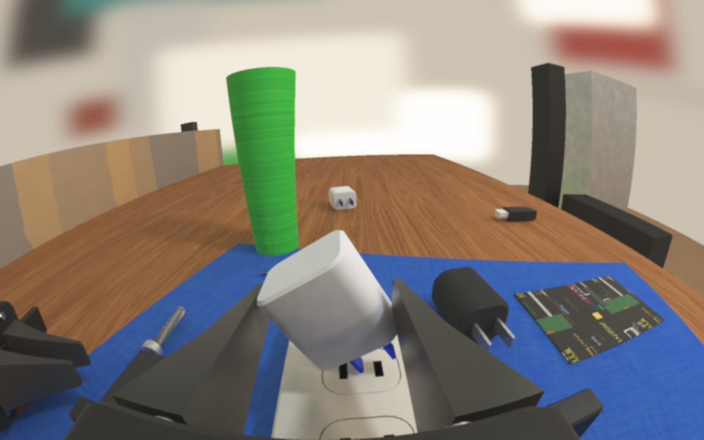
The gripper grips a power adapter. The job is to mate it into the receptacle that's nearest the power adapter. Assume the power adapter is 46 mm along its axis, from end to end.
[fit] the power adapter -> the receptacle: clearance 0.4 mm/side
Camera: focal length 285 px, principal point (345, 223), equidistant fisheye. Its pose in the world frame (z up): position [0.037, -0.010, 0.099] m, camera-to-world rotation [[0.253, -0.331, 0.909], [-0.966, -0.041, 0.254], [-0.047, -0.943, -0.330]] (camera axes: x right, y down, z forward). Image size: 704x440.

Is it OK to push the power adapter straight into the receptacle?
No. Tilt the power adapter's top 29 degrees right and 3 degrees to the far side, pivoting on its tip. Move the power adapter 6 mm left and 1 mm to the near side. Then slide it straight in.
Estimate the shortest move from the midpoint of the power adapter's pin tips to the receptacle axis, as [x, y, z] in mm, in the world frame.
[-1.8, 5.7, 0.0]
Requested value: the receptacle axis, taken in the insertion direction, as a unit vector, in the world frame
[0.00, 0.00, -1.00]
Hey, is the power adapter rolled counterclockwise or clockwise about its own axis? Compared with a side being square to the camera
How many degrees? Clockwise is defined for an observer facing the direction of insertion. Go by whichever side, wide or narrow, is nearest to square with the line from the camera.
clockwise, 22 degrees
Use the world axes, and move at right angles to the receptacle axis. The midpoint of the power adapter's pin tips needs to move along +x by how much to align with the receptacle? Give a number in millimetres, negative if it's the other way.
-2
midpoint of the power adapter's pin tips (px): (377, 360)
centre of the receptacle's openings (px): (360, 369)
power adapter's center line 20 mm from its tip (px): (348, 325)
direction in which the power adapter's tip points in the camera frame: [0.52, 0.80, 0.30]
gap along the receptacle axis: 4 mm
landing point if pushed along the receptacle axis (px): (377, 368)
